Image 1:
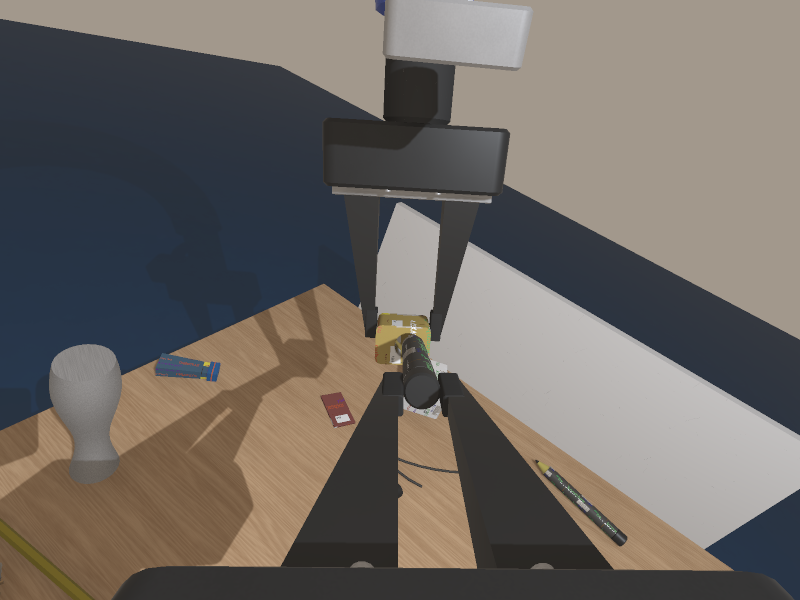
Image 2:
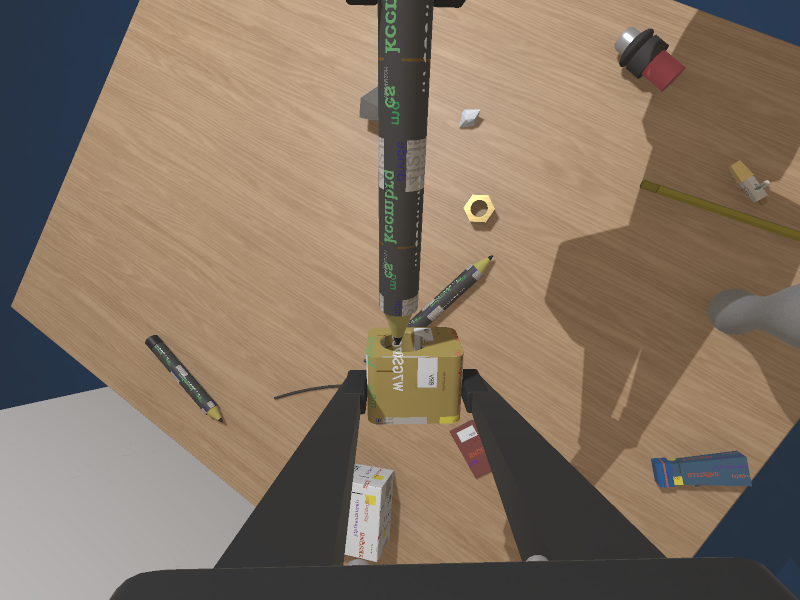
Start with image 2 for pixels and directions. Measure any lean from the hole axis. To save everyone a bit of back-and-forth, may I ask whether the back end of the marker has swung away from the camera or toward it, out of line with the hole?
Toward
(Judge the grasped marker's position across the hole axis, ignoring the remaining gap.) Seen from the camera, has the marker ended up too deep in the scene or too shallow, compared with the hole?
Too shallow
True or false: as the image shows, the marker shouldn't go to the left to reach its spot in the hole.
True
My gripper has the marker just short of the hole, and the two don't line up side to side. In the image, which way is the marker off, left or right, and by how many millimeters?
Left, 3 mm
